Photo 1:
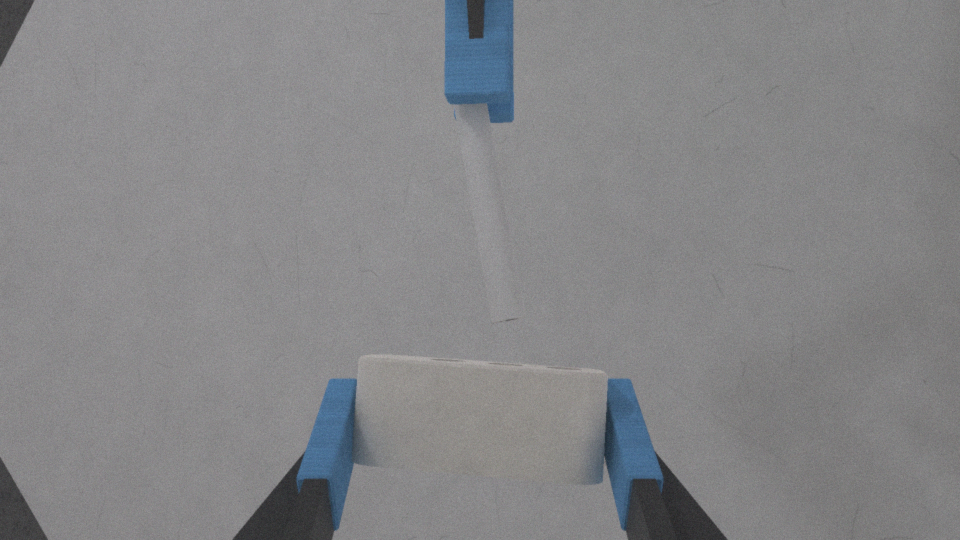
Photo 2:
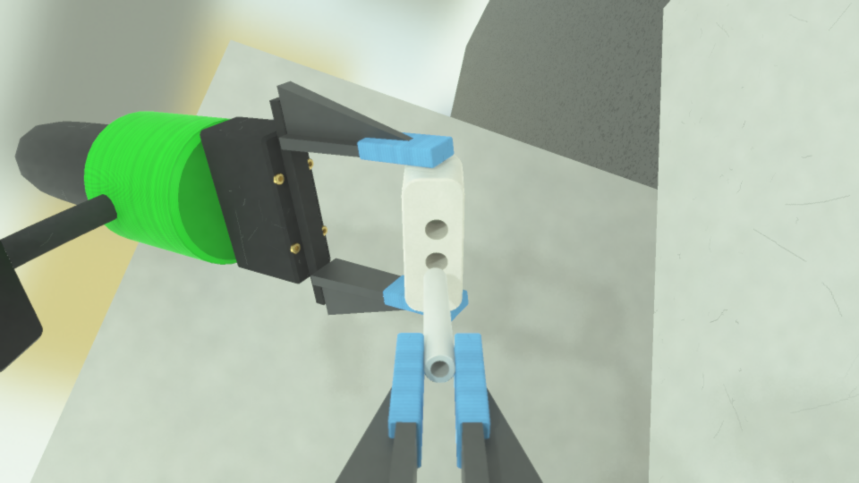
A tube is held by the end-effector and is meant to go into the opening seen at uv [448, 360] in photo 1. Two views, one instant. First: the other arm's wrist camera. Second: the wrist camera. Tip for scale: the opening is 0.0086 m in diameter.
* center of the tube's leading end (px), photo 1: (509, 320)
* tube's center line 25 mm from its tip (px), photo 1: (491, 220)
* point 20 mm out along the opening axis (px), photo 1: (453, 278)
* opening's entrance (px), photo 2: (436, 229)
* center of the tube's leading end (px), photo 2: (435, 278)
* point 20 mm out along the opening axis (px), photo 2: (436, 259)
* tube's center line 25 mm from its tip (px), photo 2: (436, 306)
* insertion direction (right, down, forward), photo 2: [0.01, -0.51, 0.86]
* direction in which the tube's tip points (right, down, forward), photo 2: [-0.01, -0.30, 0.96]
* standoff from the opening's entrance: 10.7 mm
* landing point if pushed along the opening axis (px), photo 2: (435, 262)
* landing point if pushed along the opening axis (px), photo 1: (506, 364)
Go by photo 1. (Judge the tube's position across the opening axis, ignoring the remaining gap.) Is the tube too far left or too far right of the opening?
right
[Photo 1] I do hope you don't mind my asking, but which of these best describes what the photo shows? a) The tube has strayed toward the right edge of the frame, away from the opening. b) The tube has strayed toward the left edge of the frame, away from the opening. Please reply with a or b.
a
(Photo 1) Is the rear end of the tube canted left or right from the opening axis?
left
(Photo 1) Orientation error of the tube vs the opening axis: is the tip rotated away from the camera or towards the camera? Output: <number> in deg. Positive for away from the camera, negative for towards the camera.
-3
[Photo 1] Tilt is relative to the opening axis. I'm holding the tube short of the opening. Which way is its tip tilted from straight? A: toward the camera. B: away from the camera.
A
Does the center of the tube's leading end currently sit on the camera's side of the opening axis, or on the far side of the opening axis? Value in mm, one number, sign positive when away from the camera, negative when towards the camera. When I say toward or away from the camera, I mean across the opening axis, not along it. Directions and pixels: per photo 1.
-2.0
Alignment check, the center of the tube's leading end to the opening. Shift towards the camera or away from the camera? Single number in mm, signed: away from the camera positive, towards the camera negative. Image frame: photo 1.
2.0
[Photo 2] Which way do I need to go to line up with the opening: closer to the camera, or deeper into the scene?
Closer to the camera.
